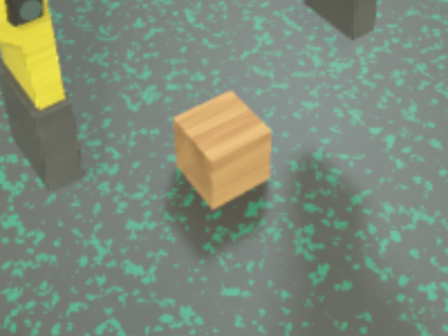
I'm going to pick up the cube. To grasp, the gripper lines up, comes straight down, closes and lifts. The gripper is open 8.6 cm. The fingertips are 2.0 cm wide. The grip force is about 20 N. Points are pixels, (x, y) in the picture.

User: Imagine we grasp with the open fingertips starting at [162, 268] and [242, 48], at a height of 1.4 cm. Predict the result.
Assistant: It's held firmly, and lifts cleanly.
